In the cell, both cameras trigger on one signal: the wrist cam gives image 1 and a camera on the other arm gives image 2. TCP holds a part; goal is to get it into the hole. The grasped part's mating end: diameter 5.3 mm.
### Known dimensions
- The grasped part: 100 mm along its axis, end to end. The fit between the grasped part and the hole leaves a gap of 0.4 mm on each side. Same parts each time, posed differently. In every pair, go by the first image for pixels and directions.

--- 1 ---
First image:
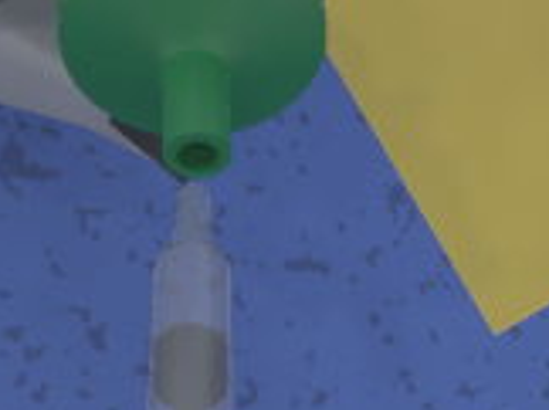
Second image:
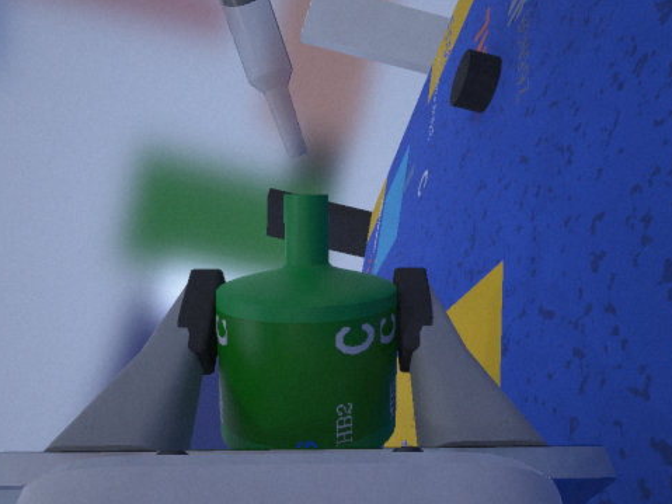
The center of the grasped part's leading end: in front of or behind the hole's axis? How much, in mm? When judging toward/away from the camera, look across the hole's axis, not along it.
in front, 1.7 mm
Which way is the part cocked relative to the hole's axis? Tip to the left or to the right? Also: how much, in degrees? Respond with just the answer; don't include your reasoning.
right, 2°
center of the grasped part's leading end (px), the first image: [194, 196]
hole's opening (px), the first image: [197, 156]

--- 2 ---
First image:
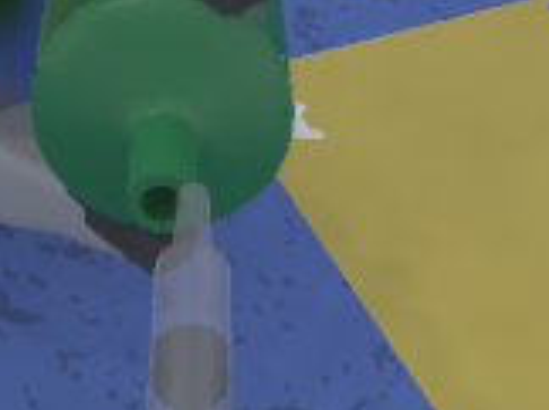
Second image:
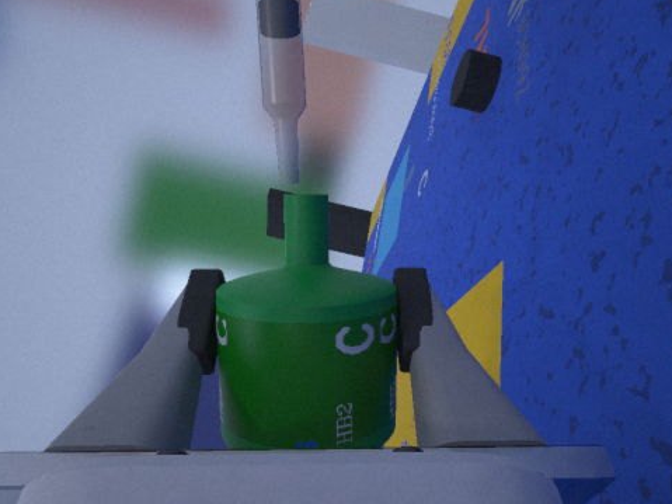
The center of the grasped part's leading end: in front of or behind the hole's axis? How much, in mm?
in front, 3.2 mm
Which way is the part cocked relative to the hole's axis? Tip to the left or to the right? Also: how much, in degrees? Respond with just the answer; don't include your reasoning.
right, 1°
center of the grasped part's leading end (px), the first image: [194, 196]
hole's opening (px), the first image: [161, 203]

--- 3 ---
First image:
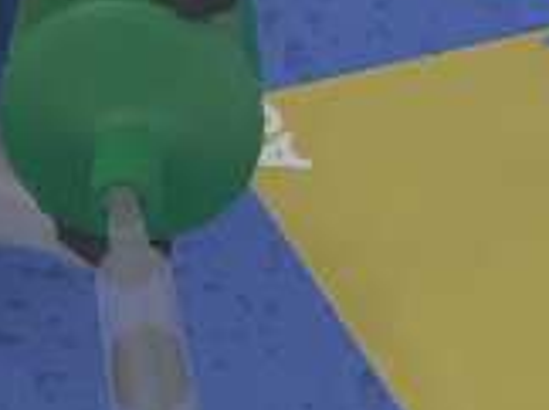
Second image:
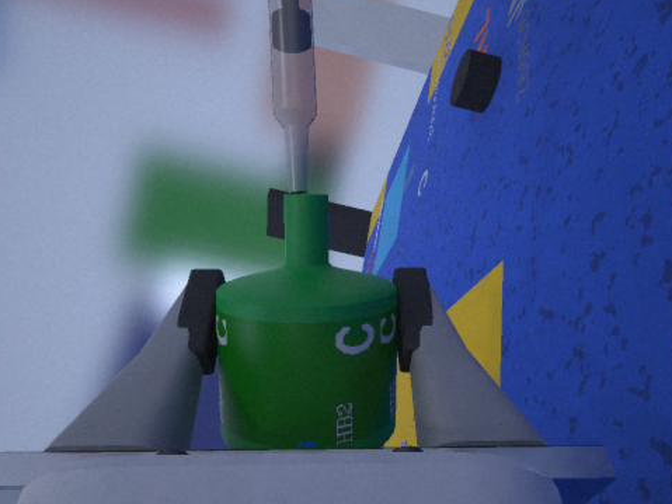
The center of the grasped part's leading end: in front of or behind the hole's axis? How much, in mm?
in front, 1.7 mm
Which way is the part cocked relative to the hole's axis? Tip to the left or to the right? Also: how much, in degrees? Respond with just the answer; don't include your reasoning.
left, 8°
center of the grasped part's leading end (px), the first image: [122, 200]
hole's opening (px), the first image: [124, 209]
